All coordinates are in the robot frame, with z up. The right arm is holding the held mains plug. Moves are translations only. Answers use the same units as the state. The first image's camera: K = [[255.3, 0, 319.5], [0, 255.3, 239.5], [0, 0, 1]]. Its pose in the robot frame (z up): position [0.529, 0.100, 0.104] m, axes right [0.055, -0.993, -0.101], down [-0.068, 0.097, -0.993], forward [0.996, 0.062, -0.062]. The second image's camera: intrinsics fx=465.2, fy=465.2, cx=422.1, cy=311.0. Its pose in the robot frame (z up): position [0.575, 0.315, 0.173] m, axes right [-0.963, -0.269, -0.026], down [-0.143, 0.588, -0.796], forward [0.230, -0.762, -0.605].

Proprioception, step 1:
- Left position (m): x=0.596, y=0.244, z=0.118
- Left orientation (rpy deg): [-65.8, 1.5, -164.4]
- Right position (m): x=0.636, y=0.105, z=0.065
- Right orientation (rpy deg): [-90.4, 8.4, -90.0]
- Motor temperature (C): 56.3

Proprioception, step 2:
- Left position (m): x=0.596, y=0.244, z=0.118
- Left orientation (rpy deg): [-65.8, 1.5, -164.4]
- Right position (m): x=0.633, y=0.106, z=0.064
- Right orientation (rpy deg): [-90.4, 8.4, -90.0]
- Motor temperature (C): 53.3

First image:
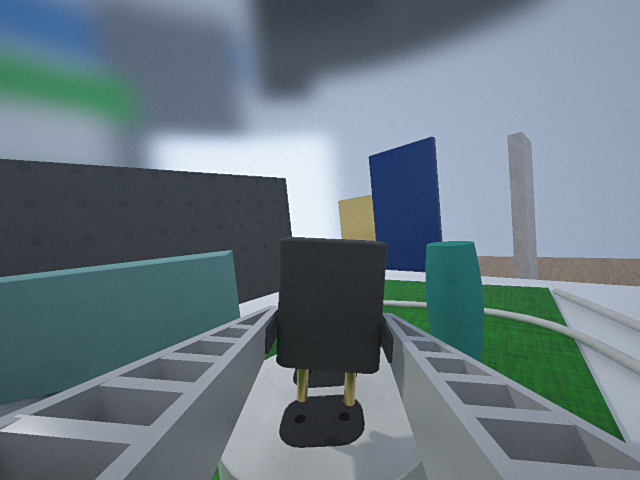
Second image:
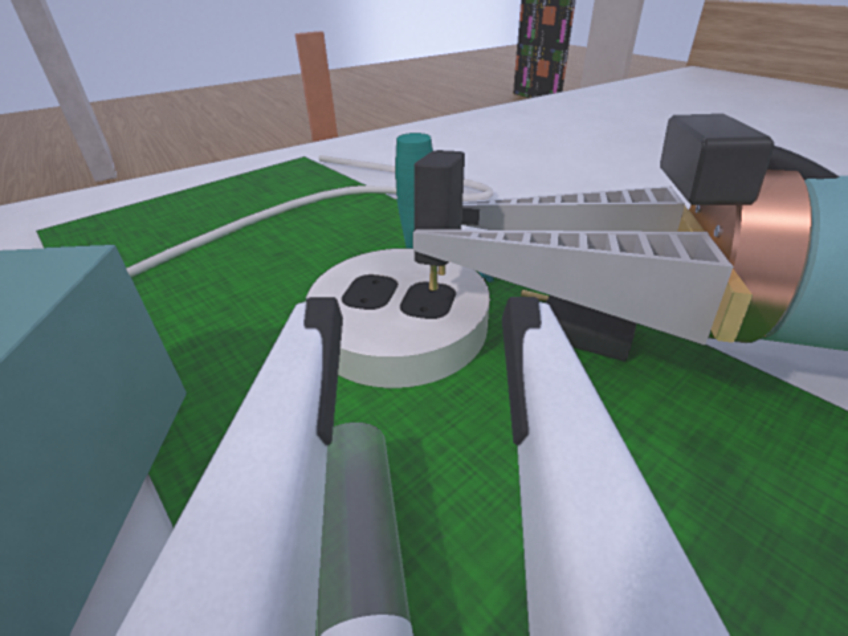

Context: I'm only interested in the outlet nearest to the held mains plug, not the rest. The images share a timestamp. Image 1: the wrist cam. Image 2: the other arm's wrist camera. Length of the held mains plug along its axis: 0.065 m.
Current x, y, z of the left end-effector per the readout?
x=0.596, y=0.244, z=0.118

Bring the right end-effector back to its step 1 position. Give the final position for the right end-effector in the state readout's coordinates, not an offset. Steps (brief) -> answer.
Now at x=0.633, y=0.106, z=0.064
Move by x=0.003, y=-0.001, z=0.001
x: 0.633 + 0.003 = 0.636
y: 0.106 - 0.001 = 0.105
z: 0.064 + 0.001 = 0.065
Final answer: x=0.636, y=0.105, z=0.065

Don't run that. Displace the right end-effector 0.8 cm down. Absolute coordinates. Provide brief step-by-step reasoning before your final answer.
Now at x=0.633, y=0.106, z=0.064
Move by x=0.000, y=0.000, z=-0.008
x: 0.633 + 0.000 = 0.633
y: 0.106 + 0.000 = 0.106
z: 0.064 - 0.008 = 0.056
Final answer: x=0.633, y=0.106, z=0.056
